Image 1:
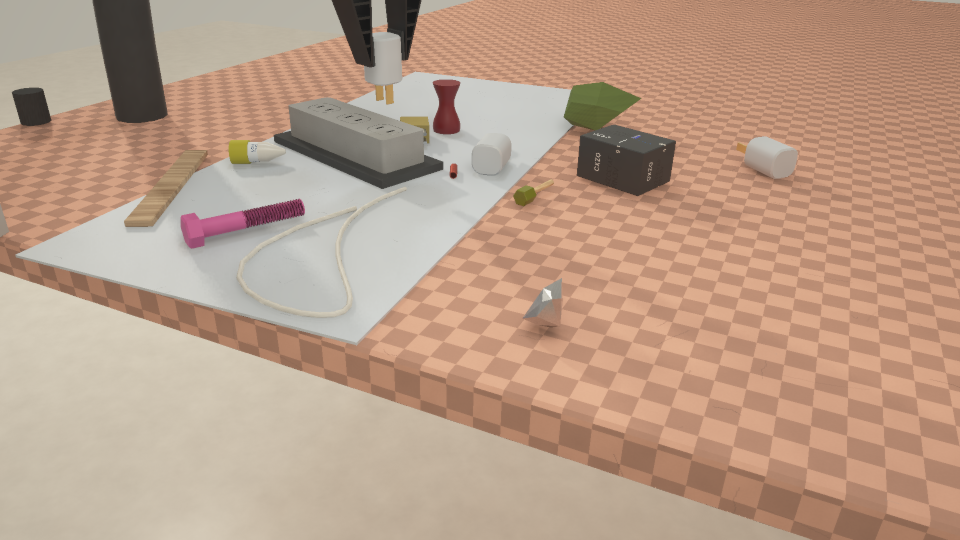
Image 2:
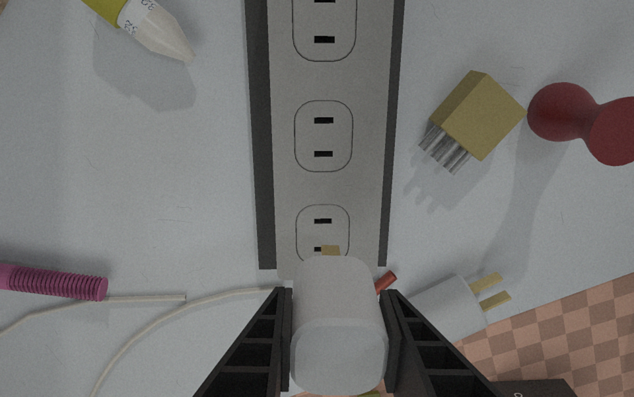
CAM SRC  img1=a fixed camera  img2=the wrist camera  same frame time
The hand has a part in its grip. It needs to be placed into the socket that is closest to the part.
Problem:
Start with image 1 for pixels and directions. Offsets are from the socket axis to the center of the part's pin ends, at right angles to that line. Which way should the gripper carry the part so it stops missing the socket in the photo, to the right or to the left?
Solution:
It should carry it to the left.

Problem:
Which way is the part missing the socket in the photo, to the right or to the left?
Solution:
It's missing it to the right.

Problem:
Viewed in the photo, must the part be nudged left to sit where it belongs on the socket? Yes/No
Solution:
Yes
